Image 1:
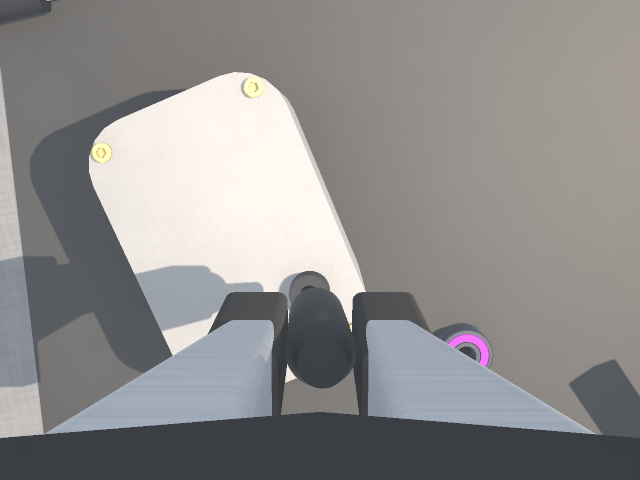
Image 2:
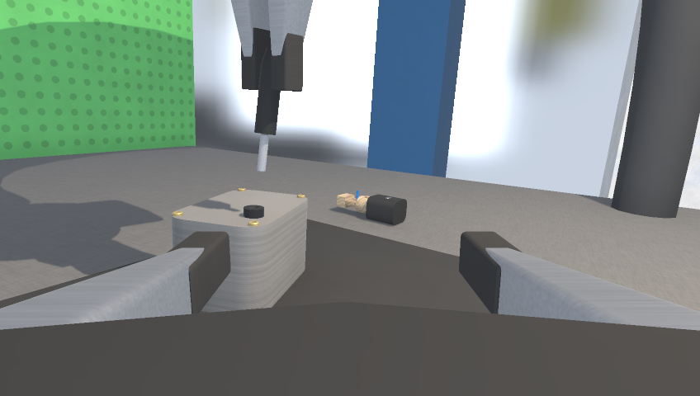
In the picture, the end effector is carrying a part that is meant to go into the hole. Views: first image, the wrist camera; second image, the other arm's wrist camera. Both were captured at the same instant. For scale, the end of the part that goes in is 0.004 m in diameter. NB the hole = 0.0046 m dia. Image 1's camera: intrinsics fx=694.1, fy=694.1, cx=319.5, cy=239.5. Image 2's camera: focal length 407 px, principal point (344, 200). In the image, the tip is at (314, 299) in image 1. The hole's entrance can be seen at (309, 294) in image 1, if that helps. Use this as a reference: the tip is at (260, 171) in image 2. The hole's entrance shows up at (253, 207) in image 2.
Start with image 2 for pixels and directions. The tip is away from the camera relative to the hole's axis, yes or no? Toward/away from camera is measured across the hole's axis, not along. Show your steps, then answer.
Image 2: tip at (260, 171), hole at (253, 207)
Image 1: tip at (314, 299), hole at (309, 294)
Let g be the gap along the axis, d the offset away from image 2's camera, and s the offset to the right in image 2
s ≈ 3.2 mm
In image 2 it looks 16.9 mm out along the axis: 0.97 g + 0.25 d = 16.9
In image 1 it looks 1.1 mm across the axis (right is positive): -0.78 d + 0.62 s = 1.1
Solving: g = 17.1 mm, d = 1.1 mm
So: Yes
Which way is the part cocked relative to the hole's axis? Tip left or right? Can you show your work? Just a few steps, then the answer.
Tip at (260, 171)
30 mm back along its center line: (267, 107)
If it were straight, that would be at (261, 107)
The difference has a component of 6.1 px right
At about 2.21 px/mm, that's 6.1 / 2.21 = 2.8 mm
Its back end leans asin(2.8 / 30) = 5° that way, so its tip points left
So: Left
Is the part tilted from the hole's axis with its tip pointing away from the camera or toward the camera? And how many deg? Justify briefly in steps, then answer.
If it were straight, the part would be seen about 81° from end-on
It's seen about 83° from end-on
Its back end leans 83 - 81 = 2° away from the camera, so its tip points toward the camera
So: 2 degrees toward
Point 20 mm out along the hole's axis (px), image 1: (308, 317)
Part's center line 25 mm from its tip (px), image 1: (317, 320)
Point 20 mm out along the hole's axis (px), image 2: (254, 166)
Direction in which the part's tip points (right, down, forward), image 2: [-0.14, 0.98, 0.16]
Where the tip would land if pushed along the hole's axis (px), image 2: (260, 206)
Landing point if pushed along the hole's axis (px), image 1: (315, 281)
